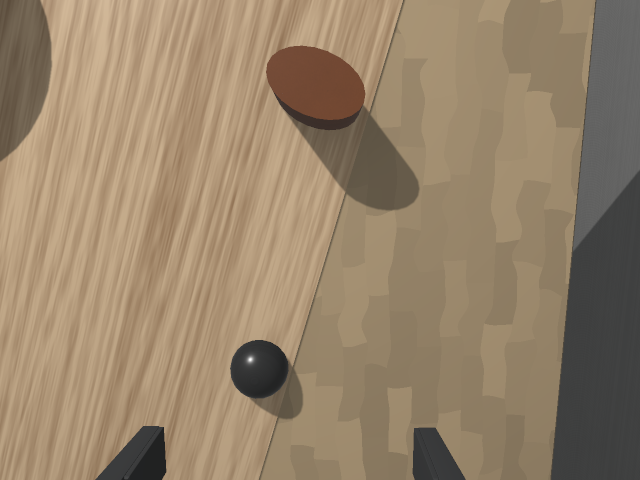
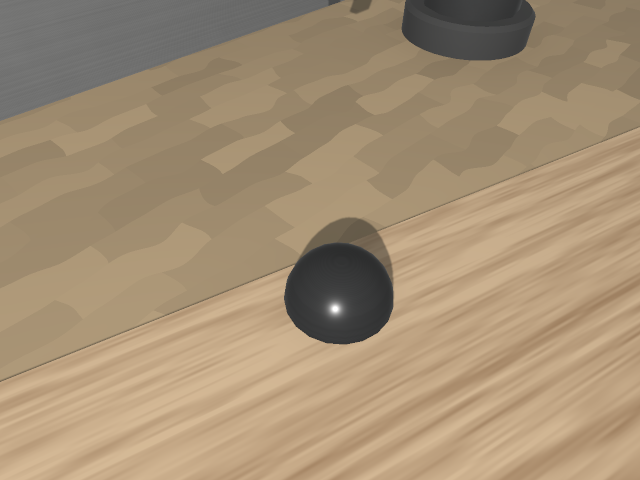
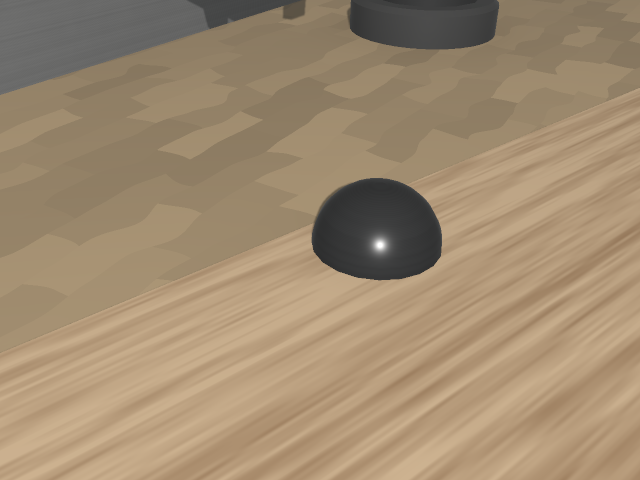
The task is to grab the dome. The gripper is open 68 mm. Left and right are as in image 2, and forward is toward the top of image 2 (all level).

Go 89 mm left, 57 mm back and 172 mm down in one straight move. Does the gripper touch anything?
Yes.
